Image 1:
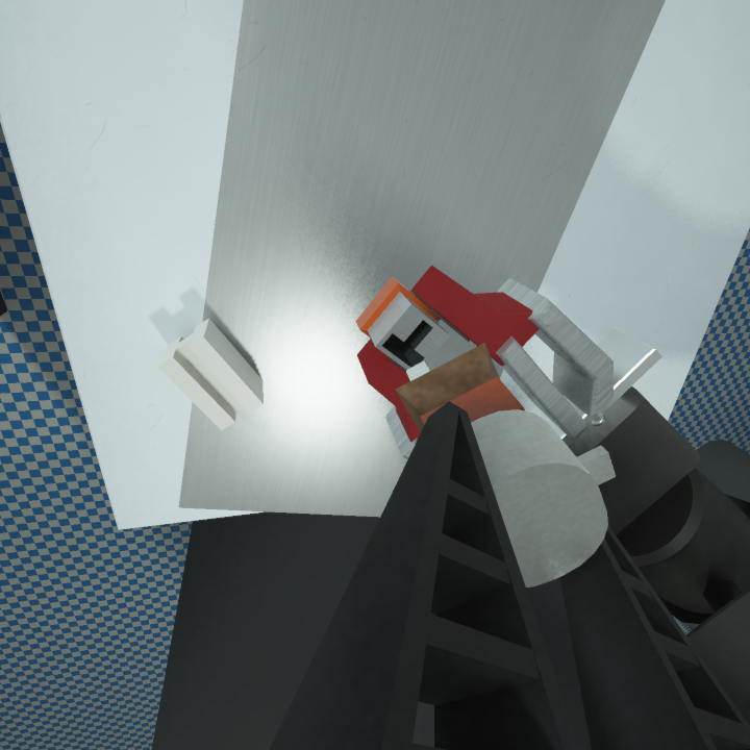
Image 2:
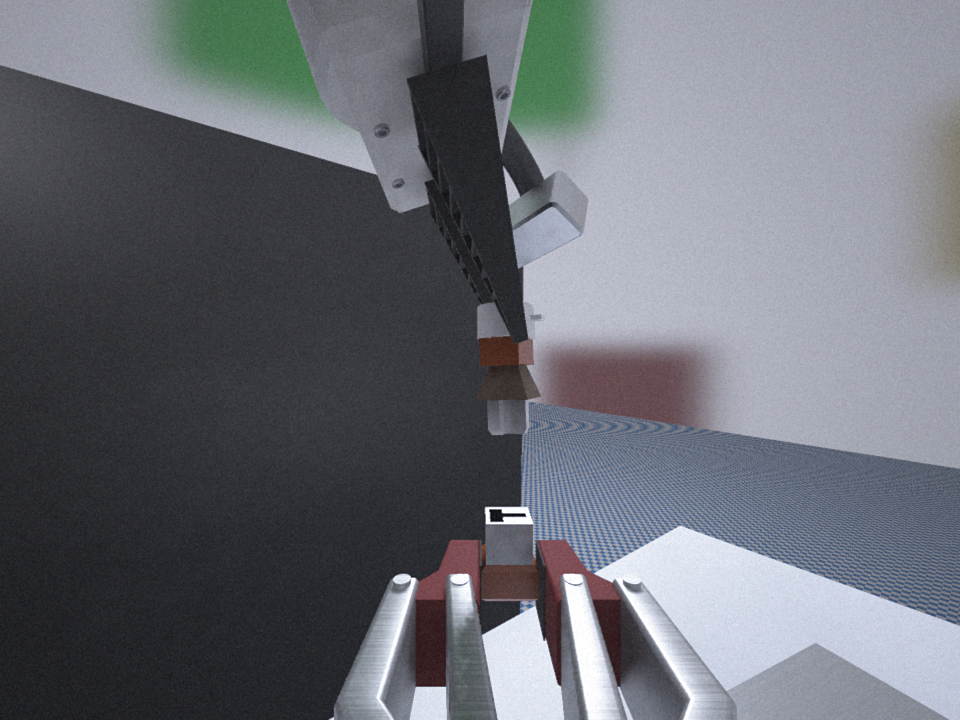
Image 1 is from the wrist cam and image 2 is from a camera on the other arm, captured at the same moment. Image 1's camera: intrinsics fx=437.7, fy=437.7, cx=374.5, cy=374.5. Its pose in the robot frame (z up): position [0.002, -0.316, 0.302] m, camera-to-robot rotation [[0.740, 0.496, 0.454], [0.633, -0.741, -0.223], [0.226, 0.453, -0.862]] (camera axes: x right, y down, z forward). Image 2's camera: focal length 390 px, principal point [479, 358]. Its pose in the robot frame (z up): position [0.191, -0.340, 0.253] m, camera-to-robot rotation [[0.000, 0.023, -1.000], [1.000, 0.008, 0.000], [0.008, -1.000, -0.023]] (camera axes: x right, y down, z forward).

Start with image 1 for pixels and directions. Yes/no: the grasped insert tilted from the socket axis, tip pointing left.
No

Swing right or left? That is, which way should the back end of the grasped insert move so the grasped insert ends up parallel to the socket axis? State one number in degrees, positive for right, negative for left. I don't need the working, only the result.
2.5

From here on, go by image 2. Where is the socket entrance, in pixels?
[507, 515]

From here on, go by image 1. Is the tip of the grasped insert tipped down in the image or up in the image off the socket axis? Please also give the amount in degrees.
0.8° up

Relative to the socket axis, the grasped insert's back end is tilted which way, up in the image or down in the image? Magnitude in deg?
0.8° down

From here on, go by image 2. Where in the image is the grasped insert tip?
[511, 433]

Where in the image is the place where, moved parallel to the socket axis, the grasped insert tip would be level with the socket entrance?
[511, 512]

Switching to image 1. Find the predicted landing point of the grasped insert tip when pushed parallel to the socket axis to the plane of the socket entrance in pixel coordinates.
[409, 331]

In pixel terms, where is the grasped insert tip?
[441, 375]

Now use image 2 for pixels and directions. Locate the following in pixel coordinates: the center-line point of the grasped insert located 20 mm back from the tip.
[508, 375]

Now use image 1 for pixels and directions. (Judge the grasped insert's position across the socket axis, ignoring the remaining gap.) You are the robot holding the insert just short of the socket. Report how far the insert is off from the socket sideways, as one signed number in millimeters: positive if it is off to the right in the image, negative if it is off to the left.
-1 mm

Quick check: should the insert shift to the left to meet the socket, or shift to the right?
It should shift to the right.

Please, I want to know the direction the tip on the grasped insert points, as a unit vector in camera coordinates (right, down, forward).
[-0.14, -0.45, 0.88]

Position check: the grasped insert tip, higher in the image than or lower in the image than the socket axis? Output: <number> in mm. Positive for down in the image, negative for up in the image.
-3

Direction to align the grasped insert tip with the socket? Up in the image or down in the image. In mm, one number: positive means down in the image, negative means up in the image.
3

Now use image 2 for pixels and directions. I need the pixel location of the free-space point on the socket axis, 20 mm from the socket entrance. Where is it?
[507, 455]

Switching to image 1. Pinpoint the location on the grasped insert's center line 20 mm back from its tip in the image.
[472, 426]

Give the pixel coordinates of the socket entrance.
[413, 341]

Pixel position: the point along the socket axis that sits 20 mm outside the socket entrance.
[435, 372]

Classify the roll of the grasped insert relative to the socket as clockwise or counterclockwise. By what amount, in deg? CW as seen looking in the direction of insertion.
22.3° clockwise

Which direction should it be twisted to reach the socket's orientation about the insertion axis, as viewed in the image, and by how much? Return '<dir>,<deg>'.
counterclockwise,22.3

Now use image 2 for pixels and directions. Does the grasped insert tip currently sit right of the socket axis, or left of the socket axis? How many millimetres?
1 mm right

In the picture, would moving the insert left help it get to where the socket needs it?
Yes
